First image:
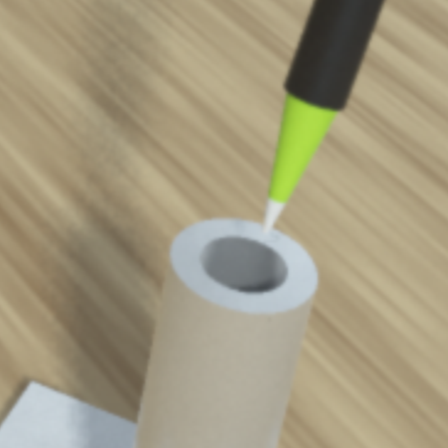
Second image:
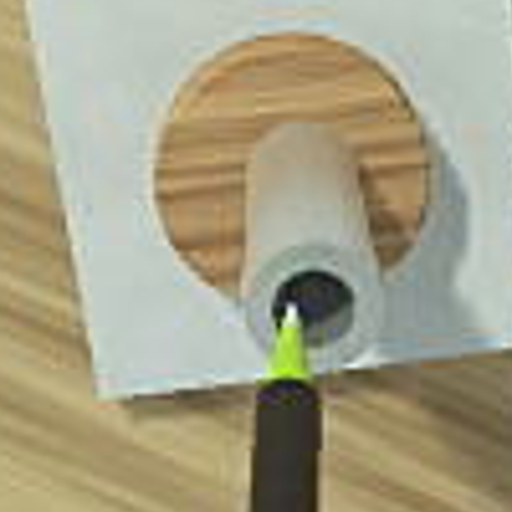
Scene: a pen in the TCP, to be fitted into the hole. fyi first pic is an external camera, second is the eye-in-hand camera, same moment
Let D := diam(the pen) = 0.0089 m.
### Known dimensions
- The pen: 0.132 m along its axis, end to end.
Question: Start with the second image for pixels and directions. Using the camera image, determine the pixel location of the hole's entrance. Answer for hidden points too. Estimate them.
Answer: [314, 309]
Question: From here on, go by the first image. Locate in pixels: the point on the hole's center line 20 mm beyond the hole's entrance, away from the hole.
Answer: [268, 150]
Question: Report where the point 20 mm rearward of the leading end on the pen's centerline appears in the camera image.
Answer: [311, 102]
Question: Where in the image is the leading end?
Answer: [264, 232]
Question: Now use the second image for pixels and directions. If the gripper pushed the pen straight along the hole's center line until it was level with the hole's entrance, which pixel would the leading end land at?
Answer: [290, 280]
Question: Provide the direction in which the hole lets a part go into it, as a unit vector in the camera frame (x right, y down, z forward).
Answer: [0.00, -0.32, 0.95]
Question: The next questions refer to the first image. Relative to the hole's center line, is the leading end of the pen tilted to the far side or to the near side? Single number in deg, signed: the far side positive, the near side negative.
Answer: -13.3
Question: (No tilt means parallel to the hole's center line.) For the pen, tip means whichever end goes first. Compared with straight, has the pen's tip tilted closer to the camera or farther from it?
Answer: Closer to the camera.
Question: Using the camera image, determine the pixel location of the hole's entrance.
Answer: [243, 264]
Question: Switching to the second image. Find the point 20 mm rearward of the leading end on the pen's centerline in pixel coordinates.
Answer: [288, 397]
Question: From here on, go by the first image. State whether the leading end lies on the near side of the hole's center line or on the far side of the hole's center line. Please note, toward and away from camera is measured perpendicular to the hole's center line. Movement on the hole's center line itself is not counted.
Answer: Near side
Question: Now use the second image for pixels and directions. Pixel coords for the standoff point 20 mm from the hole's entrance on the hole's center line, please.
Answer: [318, 364]
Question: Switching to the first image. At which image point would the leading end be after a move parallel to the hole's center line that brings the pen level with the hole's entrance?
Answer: [251, 291]
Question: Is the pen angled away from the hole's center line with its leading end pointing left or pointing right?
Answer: Left
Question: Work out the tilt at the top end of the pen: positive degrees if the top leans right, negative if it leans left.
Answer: +6.9°
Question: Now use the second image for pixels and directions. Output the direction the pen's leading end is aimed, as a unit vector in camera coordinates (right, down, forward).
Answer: [0.04, -0.55, 0.83]
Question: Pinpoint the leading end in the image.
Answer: [292, 306]
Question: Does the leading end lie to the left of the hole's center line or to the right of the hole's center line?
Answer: Left
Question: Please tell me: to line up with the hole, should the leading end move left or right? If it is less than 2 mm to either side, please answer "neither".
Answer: Right
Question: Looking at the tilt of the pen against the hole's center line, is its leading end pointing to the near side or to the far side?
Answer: Near side
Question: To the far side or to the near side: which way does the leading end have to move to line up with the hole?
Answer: Far side
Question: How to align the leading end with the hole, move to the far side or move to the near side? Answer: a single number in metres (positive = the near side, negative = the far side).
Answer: -0.0050
